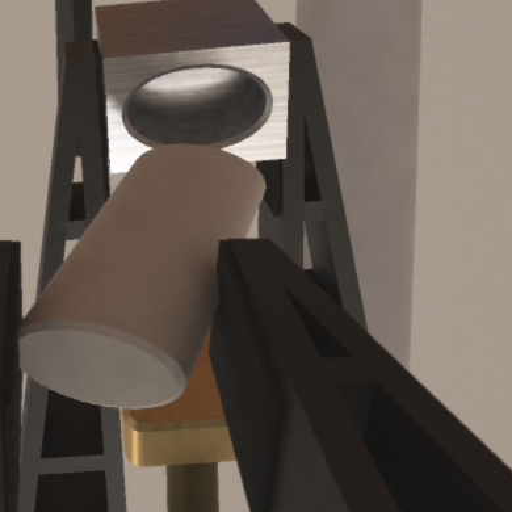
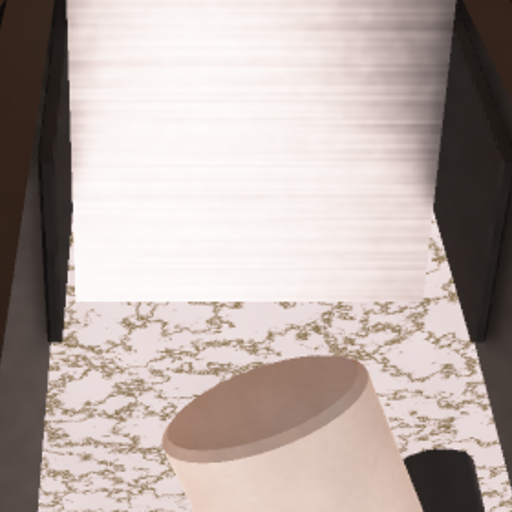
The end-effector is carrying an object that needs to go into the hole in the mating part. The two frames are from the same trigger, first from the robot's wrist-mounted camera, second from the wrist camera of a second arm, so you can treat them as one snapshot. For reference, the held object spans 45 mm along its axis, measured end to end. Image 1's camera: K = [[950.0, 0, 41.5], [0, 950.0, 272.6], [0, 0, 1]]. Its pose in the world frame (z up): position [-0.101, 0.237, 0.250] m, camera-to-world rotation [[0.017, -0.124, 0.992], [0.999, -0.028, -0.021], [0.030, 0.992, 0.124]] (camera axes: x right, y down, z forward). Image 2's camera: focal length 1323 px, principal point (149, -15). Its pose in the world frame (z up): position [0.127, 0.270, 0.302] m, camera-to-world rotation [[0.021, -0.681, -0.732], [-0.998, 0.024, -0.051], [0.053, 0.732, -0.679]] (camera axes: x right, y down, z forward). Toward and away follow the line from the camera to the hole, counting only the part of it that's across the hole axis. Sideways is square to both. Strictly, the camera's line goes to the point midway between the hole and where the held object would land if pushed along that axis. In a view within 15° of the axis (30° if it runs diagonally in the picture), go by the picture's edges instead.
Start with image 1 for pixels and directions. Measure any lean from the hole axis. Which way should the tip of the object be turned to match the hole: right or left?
Left

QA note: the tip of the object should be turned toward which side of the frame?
Left
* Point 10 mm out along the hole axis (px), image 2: (238, 331)

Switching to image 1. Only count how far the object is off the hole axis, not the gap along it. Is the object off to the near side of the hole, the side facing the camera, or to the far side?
far

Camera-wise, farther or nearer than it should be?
Farther
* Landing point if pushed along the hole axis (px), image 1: (185, 139)
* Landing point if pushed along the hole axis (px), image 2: (267, 266)
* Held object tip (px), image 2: (261, 401)
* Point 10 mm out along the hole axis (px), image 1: (207, 134)
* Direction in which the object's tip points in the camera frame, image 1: [0.36, -0.49, 0.80]
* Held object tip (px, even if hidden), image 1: (198, 176)
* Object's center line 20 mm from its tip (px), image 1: (159, 246)
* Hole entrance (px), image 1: (197, 109)
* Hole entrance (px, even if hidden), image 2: (241, 232)

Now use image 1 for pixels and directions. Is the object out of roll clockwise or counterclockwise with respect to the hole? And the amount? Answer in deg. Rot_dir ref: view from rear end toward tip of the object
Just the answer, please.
5° clockwise

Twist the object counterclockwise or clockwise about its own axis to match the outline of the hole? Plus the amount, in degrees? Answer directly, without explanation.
5° counterclockwise
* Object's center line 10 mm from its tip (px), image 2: (299, 488)

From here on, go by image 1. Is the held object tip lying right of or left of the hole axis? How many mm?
3.0 mm left
